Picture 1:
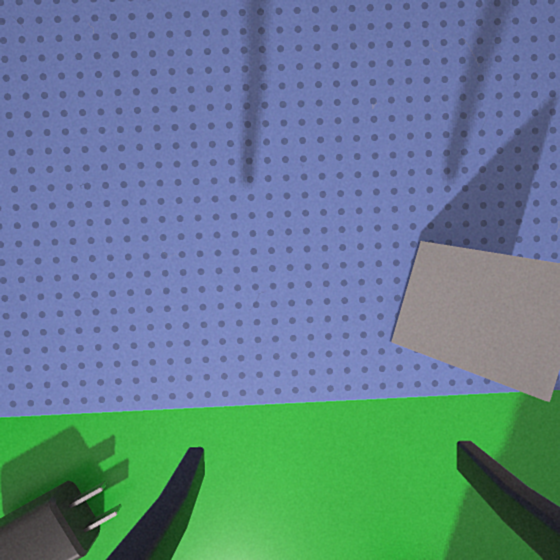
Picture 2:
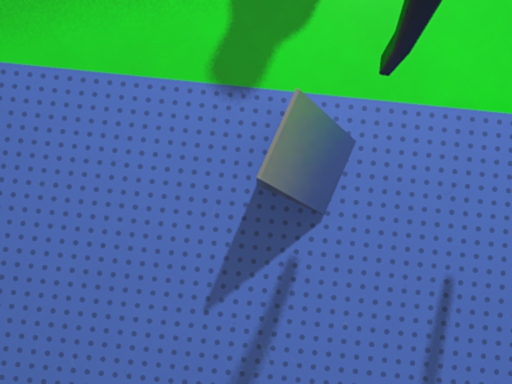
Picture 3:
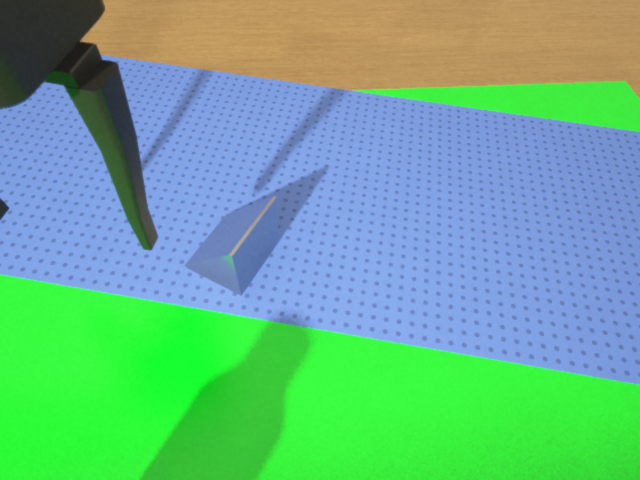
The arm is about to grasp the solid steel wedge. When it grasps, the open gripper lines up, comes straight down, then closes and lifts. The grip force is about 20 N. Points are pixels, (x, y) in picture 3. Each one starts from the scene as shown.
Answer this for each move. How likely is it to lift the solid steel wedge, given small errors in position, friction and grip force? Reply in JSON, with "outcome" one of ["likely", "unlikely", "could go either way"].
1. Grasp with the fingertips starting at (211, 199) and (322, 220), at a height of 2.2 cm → {"outcome": "unlikely"}
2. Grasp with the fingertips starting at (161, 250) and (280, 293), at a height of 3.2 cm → {"outcome": "unlikely"}
